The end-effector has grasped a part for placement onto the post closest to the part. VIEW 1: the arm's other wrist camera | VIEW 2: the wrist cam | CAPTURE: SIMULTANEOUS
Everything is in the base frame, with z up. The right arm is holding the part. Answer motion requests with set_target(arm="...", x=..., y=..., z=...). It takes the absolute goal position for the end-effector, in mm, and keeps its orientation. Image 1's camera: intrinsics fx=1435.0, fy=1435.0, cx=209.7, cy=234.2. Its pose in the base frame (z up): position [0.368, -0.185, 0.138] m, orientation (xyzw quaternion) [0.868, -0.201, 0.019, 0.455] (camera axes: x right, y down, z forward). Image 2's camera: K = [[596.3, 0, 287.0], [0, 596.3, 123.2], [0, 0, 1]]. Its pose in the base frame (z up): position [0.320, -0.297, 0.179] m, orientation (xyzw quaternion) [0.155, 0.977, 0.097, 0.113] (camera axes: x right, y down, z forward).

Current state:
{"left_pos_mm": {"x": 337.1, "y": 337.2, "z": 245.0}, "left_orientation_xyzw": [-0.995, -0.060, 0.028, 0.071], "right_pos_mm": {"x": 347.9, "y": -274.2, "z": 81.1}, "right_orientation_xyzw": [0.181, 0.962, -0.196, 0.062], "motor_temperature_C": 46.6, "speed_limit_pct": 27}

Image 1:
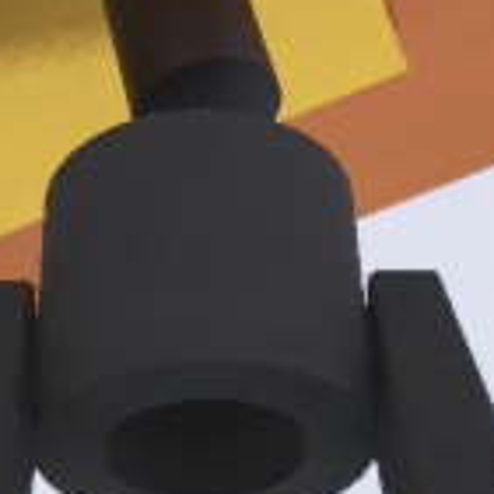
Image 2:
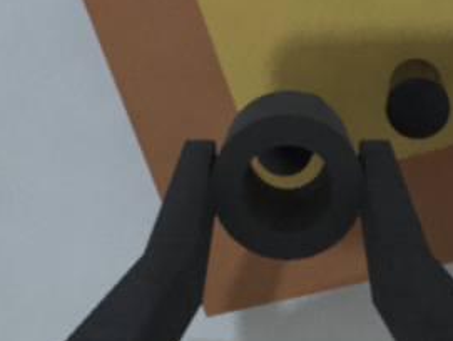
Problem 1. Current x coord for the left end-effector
337.1 mm

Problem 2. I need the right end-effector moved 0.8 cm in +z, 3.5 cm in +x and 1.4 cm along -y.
set_target(arm="right", x=382.9, y=-288.2, z=89.1)
